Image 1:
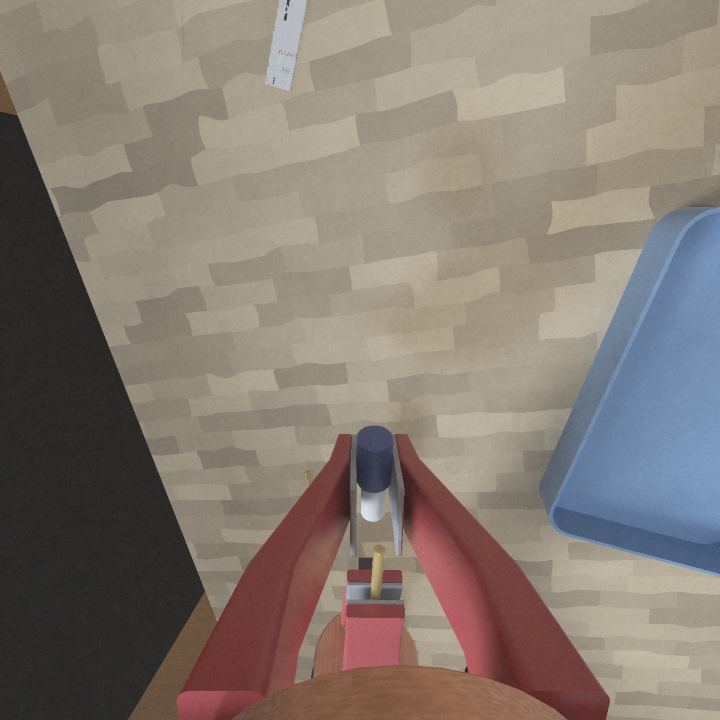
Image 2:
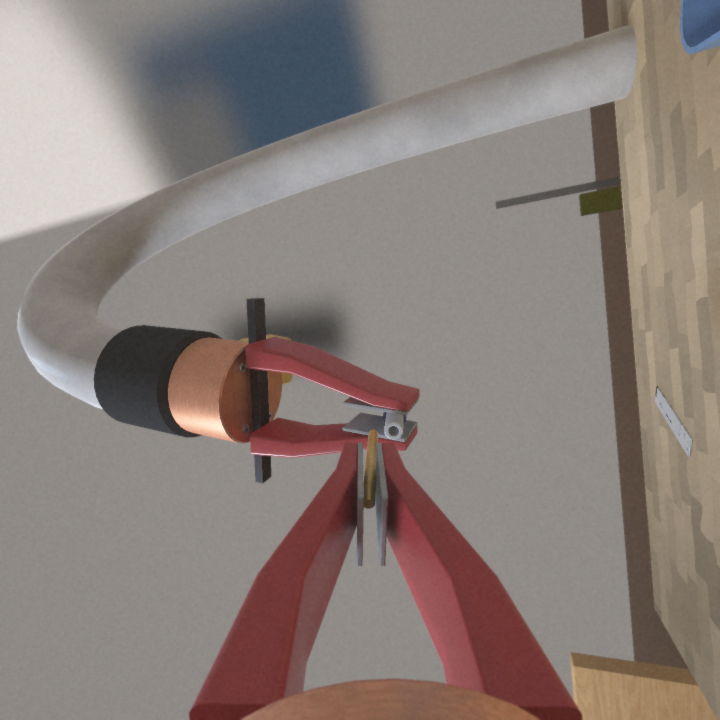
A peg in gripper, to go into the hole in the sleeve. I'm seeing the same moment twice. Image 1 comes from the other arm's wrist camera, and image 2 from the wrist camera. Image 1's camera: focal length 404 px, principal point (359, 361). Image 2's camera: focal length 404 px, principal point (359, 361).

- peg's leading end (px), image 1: (379, 548)
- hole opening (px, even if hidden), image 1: (372, 512)
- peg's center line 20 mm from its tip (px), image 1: (377, 578)
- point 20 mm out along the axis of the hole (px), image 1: (371, 546)
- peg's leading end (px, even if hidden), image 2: (373, 433)
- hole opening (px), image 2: (393, 431)
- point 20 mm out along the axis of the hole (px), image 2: (392, 452)
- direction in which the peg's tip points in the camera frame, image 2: [0.07, -0.26, 0.96]
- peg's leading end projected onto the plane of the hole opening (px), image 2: (375, 425)
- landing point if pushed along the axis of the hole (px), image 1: (380, 533)

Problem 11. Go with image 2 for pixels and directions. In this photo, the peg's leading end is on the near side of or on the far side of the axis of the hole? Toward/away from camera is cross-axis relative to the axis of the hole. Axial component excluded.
near side

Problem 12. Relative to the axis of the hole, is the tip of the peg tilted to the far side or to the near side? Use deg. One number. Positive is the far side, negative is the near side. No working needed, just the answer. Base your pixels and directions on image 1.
-3

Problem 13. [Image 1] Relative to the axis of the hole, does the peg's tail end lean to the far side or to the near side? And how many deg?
far side, 3°

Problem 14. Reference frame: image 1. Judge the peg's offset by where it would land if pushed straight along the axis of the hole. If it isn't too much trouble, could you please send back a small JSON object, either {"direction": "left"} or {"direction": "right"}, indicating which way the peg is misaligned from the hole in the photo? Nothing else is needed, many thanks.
{"direction": "right"}
